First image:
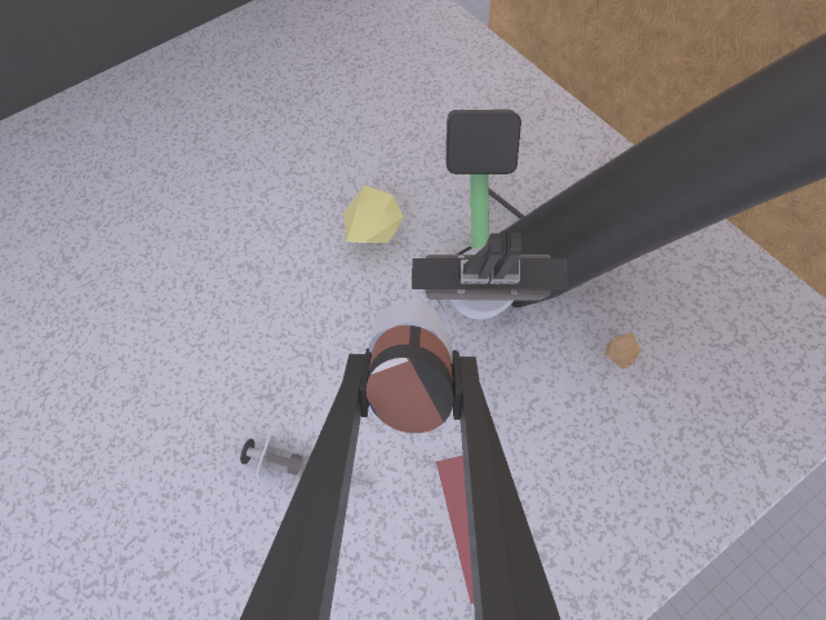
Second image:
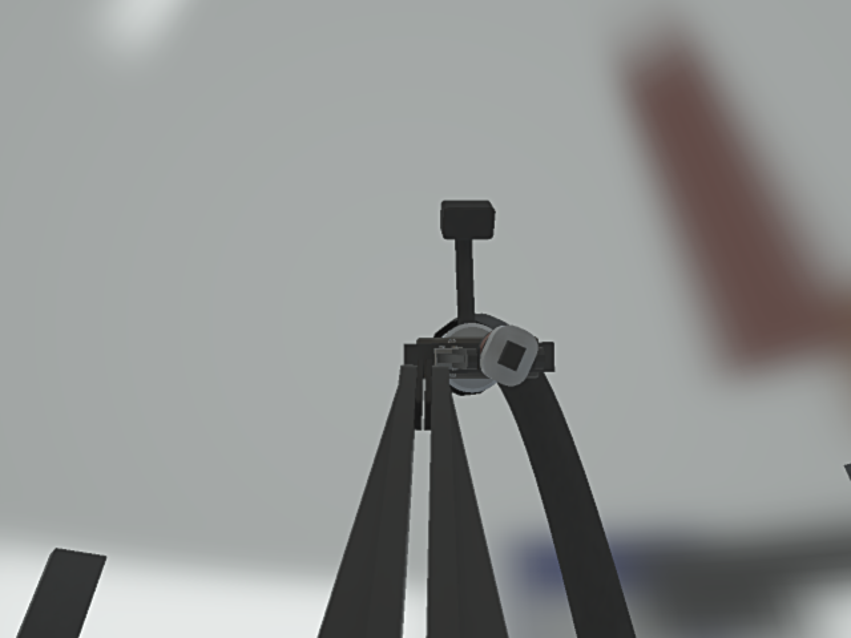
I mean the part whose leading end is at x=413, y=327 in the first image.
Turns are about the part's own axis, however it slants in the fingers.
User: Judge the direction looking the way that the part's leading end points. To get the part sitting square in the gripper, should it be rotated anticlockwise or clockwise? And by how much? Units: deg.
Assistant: clockwise, 25.2 deg

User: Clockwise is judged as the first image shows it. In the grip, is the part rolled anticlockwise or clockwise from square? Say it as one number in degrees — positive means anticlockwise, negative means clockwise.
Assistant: 25.2

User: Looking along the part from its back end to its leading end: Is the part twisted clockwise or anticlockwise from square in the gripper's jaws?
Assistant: anticlockwise

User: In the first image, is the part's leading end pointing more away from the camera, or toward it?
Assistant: away

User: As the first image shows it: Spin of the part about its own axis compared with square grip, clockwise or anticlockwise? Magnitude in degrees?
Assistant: anticlockwise, 25.2 deg
